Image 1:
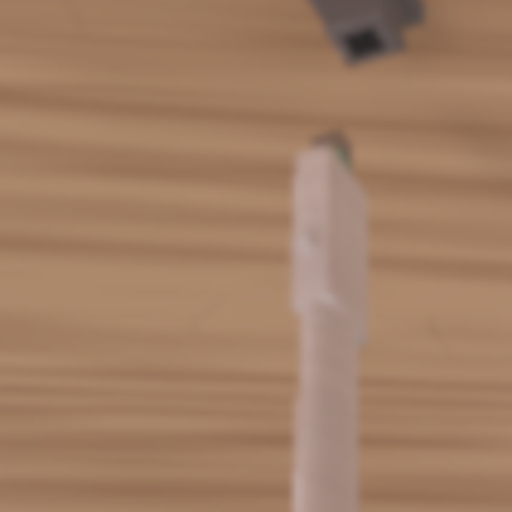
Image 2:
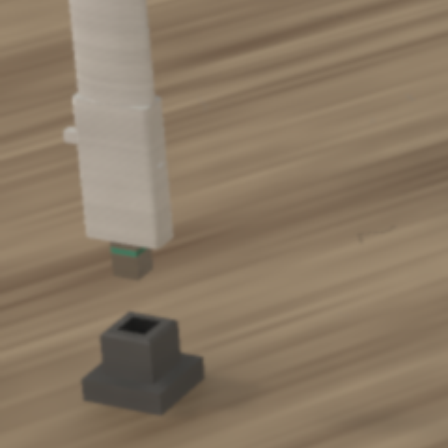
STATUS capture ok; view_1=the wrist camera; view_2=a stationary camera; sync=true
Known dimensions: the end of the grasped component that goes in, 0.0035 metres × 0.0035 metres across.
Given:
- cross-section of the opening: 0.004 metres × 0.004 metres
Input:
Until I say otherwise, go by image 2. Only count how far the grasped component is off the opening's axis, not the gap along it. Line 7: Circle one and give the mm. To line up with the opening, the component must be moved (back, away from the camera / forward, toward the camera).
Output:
Back, away from the camera, 6.1 mm
